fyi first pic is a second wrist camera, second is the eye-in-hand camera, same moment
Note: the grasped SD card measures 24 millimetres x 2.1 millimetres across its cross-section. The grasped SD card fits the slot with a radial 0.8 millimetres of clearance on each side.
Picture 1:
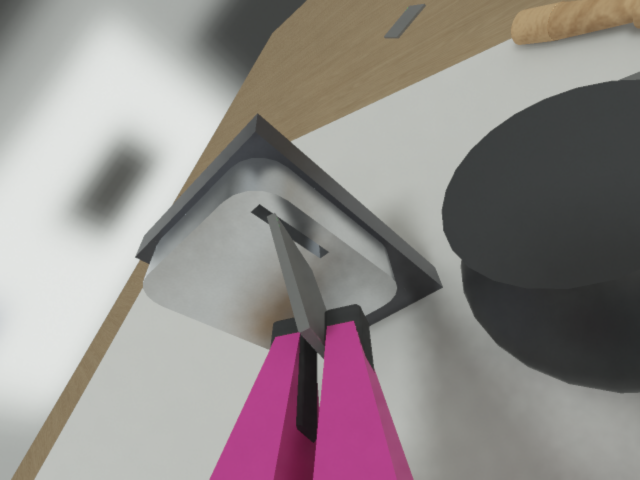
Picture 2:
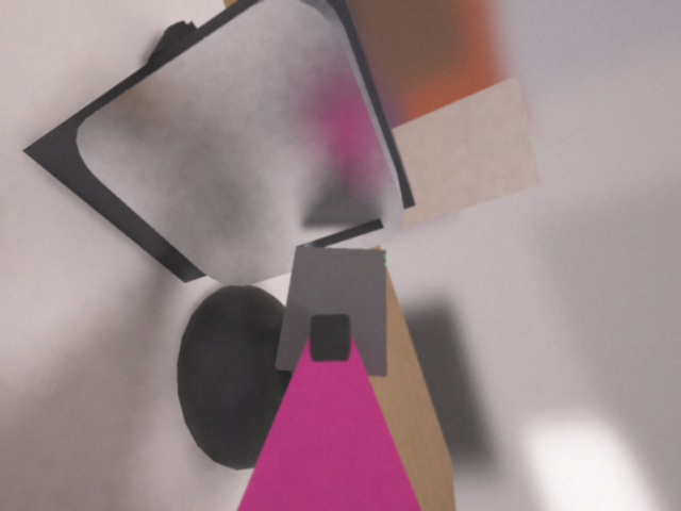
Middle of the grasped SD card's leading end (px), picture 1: (291, 245)
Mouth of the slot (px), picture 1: (292, 233)
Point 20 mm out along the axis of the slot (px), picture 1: (293, 293)
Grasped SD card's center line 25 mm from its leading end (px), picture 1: (317, 326)
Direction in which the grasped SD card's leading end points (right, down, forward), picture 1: [-0.27, -0.66, 0.70]
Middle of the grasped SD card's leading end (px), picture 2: (340, 249)
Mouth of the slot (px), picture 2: (338, 237)
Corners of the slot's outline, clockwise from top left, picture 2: (296, 246), (379, 218), (384, 227), (302, 254)
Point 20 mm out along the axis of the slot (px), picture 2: (336, 293)
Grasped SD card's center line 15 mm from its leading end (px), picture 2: (336, 300)
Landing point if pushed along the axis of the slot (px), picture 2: (340, 237)
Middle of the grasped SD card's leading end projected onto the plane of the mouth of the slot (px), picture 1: (291, 231)
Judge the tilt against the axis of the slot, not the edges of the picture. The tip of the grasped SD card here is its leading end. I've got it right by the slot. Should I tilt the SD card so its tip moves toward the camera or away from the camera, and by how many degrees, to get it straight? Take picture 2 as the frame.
Tip away from the camera, 12°
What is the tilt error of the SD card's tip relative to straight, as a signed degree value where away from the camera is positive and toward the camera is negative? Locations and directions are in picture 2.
-12°
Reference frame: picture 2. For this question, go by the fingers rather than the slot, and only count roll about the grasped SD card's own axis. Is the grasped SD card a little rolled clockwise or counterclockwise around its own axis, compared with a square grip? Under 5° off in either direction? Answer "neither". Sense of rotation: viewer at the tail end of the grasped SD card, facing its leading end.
neither
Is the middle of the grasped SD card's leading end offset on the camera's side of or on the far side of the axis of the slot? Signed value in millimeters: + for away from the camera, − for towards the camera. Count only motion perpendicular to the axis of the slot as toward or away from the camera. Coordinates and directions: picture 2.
0
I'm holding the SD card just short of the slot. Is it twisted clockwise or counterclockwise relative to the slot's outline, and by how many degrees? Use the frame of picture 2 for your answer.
Clockwise, 23 degrees.
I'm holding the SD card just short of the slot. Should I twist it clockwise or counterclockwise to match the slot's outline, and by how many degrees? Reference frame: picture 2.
Counterclockwise, 23 degrees.
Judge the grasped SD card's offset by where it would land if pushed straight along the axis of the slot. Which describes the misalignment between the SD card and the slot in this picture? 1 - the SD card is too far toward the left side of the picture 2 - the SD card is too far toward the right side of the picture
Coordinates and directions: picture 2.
2
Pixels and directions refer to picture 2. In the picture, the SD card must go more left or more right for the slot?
More left
